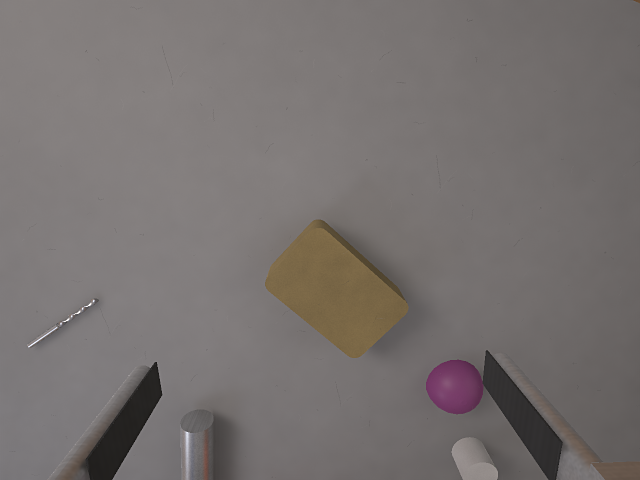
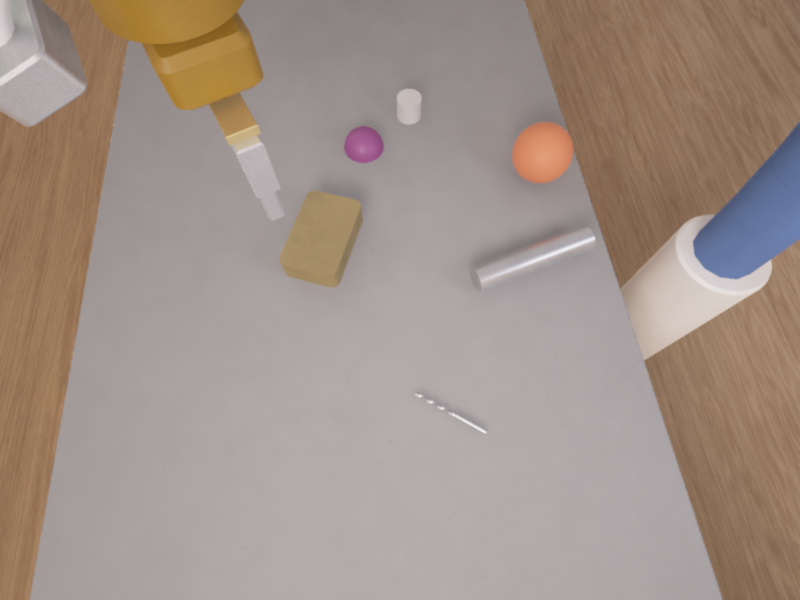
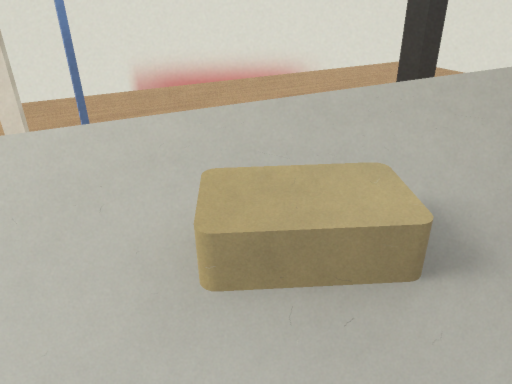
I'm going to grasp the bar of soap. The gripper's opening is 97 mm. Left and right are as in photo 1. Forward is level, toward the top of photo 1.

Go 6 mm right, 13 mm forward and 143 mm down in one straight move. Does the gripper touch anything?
No.
